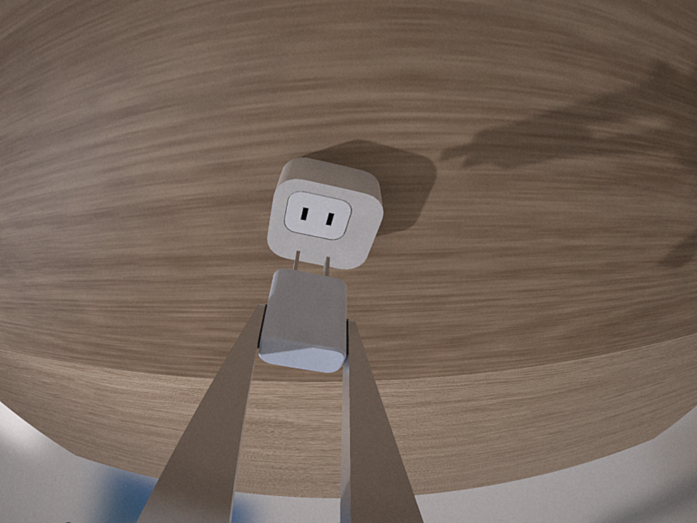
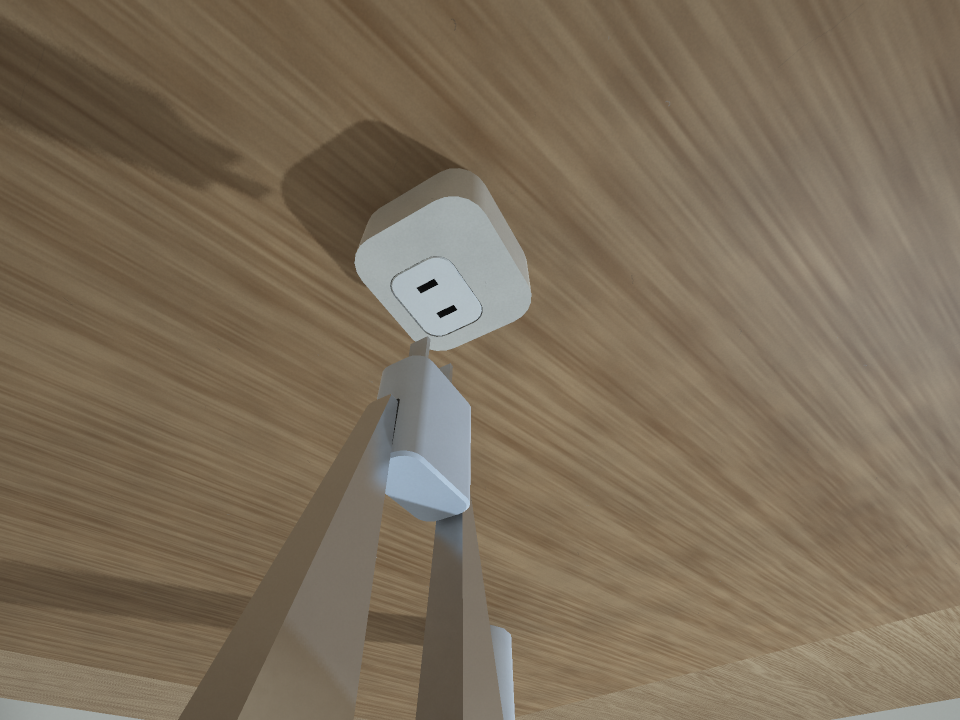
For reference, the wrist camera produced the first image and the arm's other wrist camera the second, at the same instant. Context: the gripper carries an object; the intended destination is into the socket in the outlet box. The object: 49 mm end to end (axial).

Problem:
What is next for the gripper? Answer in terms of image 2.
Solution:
It's lined up and straight, so slide it straight in.
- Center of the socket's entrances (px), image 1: (317, 216)
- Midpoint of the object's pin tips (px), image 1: (312, 258)
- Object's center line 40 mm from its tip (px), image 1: (303, 336)
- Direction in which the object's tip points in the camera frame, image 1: [0.00, -0.67, 0.74]
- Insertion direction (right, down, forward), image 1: [0.00, -0.67, 0.74]
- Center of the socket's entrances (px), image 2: (437, 299)
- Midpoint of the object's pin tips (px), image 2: (432, 354)
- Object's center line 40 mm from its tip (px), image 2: (421, 460)
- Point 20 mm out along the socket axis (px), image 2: (433, 334)
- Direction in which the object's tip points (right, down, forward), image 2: [-0.01, -0.67, 0.75]
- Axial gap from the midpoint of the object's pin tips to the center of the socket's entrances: 30.4 mm
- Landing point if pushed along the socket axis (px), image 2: (438, 298)
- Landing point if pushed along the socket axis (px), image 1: (317, 217)
